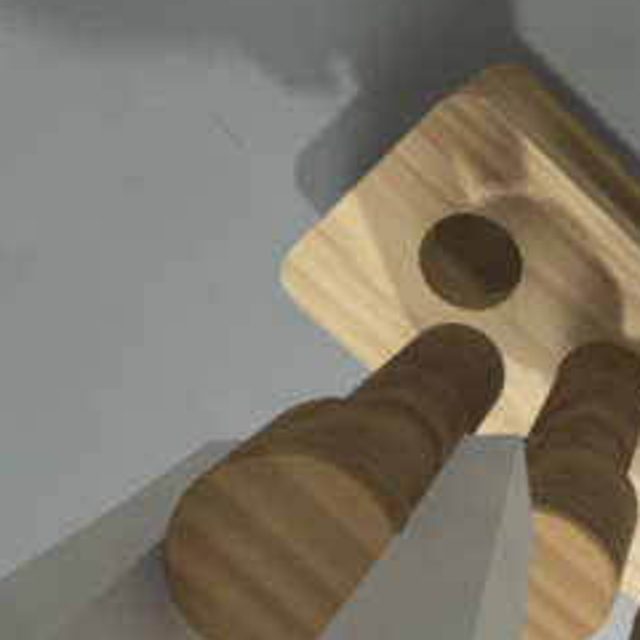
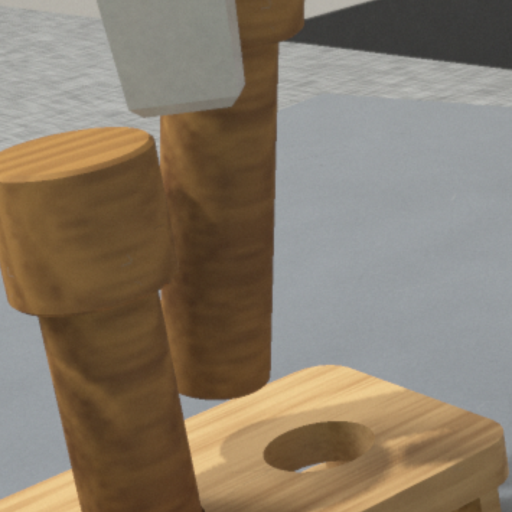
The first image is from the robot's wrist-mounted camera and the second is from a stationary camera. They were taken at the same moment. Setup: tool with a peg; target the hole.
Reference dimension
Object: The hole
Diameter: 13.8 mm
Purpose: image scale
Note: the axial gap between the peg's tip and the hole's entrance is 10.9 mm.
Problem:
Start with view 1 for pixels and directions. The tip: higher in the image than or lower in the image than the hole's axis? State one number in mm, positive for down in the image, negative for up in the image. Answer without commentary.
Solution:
11.0

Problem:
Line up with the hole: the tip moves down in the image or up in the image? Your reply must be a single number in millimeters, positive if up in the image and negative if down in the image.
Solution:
11.0

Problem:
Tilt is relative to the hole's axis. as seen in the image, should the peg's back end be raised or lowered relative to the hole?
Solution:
it should be lowered.

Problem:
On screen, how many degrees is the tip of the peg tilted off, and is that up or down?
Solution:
11°, down

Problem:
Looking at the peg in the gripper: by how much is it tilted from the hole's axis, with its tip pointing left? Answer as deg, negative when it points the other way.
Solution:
5

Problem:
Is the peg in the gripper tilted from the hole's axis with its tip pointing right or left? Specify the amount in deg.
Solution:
Left, 5°
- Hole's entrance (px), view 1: (470, 262)
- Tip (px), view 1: (453, 373)
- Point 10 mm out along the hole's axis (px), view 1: (447, 290)
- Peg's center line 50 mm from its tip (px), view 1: (322, 519)
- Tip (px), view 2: (216, 373)
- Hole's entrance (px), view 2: (319, 445)
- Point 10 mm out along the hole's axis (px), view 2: (306, 370)
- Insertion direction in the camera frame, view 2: [0.14, 0.94, 0.30]
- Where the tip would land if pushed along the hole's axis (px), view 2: (231, 454)
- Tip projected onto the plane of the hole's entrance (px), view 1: (477, 338)
